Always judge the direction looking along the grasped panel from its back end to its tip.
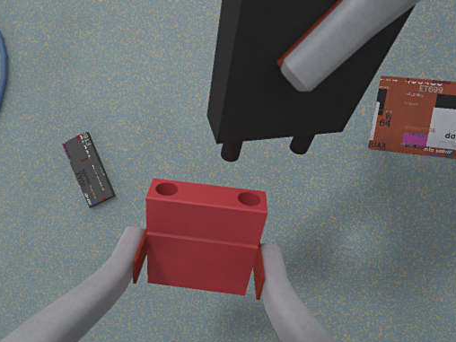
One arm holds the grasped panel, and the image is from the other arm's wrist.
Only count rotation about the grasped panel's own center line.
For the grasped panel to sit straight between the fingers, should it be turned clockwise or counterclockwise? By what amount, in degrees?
Clockwise, 19°

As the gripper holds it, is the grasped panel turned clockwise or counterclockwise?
Counterclockwise
